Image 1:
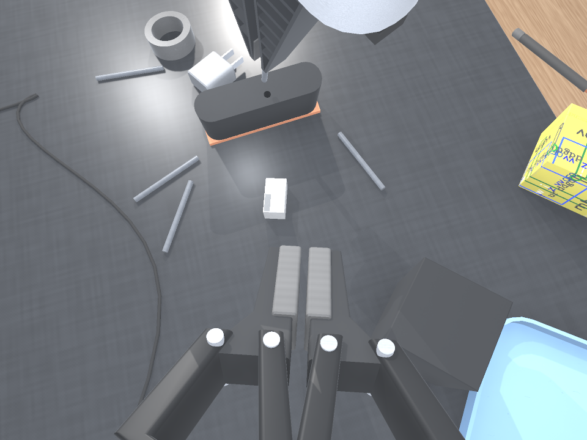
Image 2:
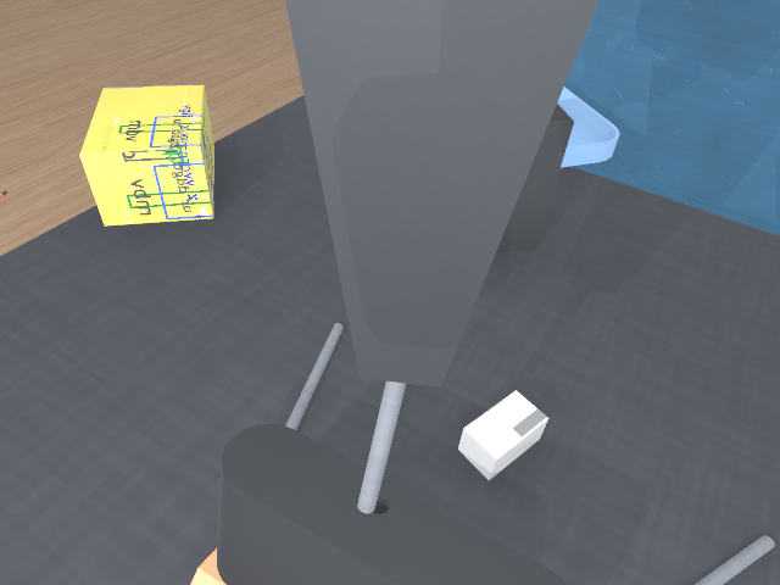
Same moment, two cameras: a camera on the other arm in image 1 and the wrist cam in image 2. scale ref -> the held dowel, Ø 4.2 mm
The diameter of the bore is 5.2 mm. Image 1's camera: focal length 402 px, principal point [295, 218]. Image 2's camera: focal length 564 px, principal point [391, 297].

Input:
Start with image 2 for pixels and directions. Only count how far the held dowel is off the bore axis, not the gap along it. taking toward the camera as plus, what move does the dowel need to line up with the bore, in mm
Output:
-7 mm
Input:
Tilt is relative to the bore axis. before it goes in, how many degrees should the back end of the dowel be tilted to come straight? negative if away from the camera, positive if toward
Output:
+6°
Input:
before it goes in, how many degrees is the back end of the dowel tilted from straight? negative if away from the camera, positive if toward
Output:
-6°
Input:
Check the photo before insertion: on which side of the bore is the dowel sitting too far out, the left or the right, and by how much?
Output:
The left, 3 mm
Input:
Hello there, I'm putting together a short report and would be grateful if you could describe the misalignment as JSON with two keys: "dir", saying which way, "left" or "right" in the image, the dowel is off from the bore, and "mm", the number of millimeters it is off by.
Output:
{"dir": "left", "mm": 3}
